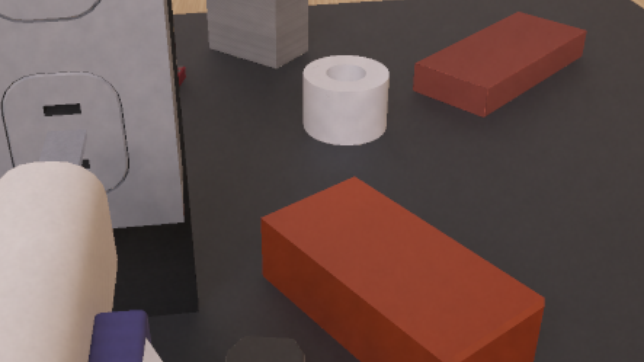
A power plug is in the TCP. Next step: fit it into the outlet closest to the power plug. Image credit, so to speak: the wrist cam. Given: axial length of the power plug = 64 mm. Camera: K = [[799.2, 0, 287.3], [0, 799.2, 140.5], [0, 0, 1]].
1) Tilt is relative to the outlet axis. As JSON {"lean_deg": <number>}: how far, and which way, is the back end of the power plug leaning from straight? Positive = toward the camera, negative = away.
{"lean_deg": -5}
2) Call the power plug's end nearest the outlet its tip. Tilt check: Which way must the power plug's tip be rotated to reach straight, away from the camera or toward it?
The tip must be rotated 5° away from the camera.
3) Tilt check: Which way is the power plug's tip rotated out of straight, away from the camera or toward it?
The tip is rotated 5° toward the camera.
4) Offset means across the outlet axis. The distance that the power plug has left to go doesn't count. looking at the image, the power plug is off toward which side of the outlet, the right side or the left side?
the right side
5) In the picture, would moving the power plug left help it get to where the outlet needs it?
Yes
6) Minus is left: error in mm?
2.1 mm
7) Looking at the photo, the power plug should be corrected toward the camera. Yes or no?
No
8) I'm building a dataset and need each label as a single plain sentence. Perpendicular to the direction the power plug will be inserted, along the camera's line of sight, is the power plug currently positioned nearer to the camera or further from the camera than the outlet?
It is positioned nearer to the camera.
